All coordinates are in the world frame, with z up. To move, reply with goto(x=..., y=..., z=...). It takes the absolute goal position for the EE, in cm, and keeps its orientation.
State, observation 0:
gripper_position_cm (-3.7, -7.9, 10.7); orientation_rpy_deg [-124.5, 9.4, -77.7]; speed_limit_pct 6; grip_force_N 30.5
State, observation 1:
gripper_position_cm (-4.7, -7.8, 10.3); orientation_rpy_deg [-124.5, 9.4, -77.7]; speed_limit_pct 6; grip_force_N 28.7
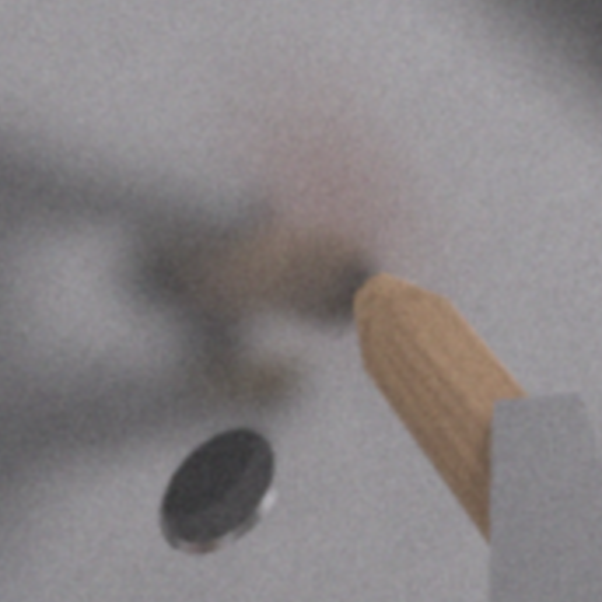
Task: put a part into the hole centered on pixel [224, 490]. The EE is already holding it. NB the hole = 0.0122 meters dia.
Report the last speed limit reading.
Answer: 6%
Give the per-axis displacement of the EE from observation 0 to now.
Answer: (-1.0, 0.1, -0.4)
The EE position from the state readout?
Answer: (-4.7, -7.8, 10.3)
